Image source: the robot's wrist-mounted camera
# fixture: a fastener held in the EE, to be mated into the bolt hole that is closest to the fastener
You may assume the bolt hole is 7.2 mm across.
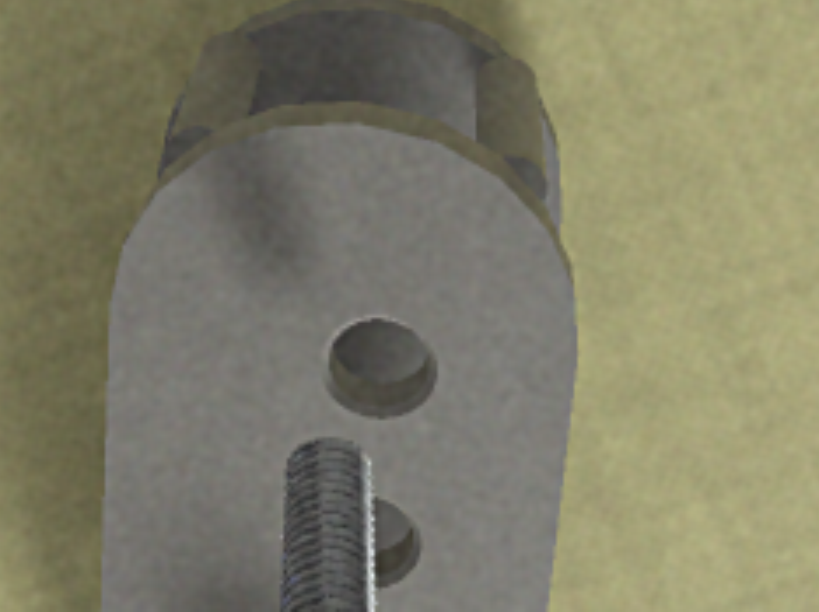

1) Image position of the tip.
(328, 469)
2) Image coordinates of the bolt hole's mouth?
(378, 368)
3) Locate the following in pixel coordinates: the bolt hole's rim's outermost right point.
(429, 373)
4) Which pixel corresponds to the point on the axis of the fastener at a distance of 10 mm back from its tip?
(327, 584)
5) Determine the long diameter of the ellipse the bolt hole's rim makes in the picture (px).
102
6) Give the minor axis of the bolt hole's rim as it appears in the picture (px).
87
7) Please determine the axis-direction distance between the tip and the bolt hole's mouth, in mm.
7
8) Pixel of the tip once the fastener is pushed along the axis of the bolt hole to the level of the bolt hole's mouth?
(335, 407)
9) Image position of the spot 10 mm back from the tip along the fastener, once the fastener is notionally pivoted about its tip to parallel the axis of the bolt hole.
(316, 576)
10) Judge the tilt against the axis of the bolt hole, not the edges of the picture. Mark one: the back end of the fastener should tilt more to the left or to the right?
left
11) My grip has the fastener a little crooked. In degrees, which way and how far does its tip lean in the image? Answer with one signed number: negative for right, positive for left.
4°
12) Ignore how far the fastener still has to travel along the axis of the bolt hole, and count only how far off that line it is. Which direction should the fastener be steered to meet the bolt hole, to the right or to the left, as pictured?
It should be steered to the right.
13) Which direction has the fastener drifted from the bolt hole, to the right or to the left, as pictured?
It has drifted to the left.
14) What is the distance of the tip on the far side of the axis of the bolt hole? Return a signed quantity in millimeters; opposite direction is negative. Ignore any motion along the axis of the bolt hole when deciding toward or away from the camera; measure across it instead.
4
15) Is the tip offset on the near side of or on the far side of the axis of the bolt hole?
far side
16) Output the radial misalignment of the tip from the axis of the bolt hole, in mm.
5
